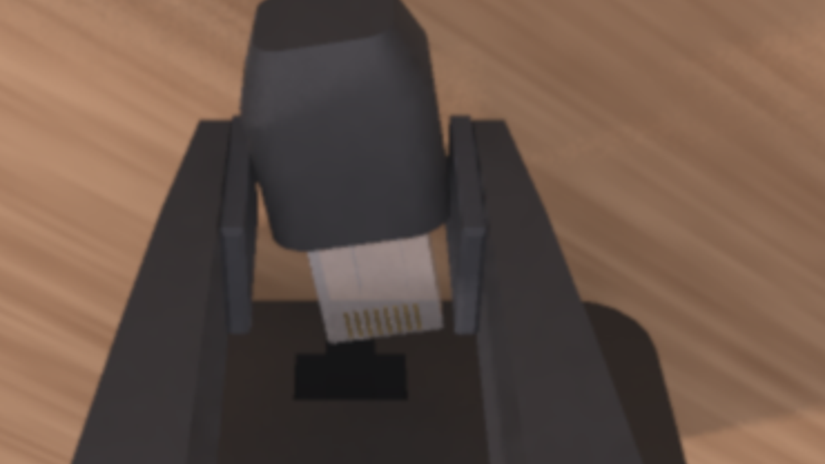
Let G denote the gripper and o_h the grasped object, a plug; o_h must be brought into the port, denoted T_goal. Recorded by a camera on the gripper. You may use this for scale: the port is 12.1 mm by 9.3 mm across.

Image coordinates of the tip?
(385, 315)
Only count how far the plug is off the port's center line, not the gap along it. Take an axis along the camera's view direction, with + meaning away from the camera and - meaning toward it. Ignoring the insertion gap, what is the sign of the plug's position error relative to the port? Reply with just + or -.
-
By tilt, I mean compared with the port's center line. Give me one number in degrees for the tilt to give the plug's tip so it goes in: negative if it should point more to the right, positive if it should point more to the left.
+9.9°
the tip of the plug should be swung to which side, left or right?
left
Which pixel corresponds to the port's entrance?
(350, 376)
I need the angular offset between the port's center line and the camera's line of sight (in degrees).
45.1
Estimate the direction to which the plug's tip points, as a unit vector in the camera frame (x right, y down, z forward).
[0.17, 0.80, 0.58]
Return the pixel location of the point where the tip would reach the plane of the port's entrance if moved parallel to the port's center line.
(383, 382)
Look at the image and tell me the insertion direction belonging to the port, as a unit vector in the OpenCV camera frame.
[0.00, 0.80, 0.60]
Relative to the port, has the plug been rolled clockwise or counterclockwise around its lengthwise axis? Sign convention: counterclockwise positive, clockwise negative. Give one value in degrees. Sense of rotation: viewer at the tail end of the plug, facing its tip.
0.0
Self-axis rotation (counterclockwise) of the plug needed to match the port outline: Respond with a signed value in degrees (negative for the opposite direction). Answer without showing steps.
0.0
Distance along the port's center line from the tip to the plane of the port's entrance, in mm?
9.7 mm
